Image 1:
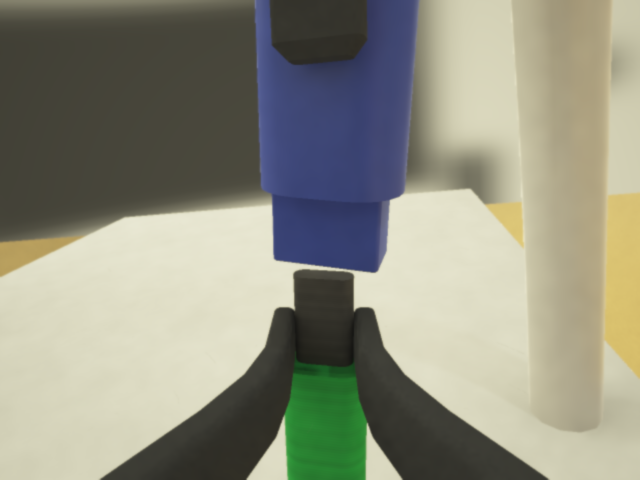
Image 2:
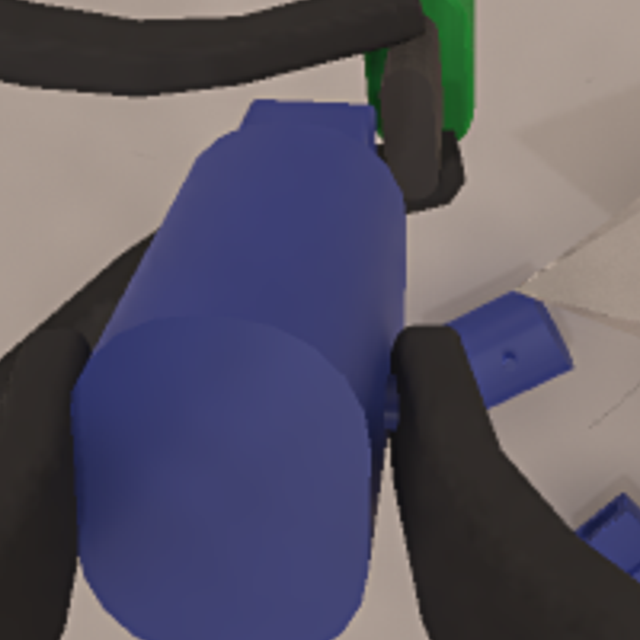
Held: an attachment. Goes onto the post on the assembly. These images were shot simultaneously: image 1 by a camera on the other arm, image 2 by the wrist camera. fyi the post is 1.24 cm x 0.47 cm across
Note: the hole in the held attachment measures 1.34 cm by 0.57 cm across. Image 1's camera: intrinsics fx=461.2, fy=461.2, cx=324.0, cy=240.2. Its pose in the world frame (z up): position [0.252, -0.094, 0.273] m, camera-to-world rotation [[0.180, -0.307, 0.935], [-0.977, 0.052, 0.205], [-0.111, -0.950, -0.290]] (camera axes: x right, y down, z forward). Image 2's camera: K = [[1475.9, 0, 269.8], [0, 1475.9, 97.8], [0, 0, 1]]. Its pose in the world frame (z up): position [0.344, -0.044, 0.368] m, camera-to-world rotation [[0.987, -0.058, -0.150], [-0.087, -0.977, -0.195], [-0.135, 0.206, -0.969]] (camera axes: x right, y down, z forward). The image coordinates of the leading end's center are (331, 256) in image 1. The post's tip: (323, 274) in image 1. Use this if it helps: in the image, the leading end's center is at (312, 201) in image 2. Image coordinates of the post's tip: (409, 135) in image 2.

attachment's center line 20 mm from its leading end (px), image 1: (333, 142)
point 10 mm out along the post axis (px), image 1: (322, 226)
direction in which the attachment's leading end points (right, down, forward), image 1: [-0.01, 0.94, 0.34]
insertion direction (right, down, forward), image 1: [0.01, 0.95, 0.32]
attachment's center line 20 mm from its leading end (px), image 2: (278, 310)
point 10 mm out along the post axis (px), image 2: (403, 175)
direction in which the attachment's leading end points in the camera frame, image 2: [0.15, -0.34, 0.93]
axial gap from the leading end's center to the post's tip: 7.1 mm
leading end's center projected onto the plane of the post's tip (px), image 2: (321, 171)
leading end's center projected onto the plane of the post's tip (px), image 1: (331, 292)
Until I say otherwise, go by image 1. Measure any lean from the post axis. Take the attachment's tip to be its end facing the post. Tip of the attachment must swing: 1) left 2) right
2
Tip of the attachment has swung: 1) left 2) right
1
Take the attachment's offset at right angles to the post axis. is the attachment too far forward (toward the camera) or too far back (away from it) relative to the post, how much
too far forward, 8.6 mm
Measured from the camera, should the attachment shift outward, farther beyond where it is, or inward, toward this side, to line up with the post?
Outward
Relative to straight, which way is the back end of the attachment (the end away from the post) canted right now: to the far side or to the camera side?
Camera side
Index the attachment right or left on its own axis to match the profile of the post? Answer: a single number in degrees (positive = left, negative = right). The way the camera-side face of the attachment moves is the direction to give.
-6
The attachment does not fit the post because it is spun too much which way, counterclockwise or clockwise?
clockwise
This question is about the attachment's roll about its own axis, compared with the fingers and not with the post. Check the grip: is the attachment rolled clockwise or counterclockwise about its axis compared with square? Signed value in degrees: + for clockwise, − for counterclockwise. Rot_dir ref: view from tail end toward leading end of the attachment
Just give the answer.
-1
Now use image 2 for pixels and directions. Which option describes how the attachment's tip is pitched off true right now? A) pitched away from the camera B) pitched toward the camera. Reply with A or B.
B
